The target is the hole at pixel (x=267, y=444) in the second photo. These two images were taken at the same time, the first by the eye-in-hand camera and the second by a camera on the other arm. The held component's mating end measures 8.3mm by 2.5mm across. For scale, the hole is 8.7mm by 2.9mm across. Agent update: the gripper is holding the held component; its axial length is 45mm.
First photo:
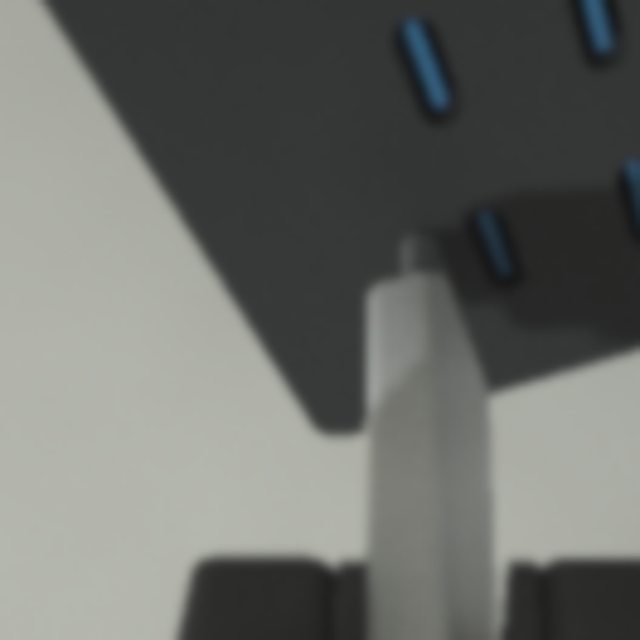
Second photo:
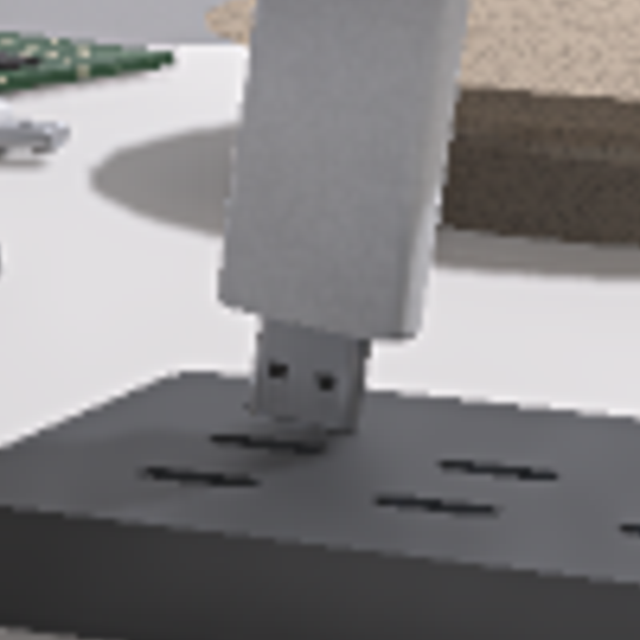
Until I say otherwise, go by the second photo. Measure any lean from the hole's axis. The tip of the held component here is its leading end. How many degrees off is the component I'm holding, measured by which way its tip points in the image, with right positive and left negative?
-8°
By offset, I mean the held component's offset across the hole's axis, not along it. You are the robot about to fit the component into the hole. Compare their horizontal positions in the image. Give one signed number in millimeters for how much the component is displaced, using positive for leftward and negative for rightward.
-2.4 mm
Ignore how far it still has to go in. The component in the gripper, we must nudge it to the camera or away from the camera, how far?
To the camera, 4.4 mm.
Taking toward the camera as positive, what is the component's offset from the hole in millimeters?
-4.4 mm
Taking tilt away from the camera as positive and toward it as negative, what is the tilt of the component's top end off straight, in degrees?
+2°
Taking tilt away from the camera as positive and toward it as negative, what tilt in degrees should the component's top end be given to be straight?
-2°
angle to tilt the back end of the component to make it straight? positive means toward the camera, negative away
+2°
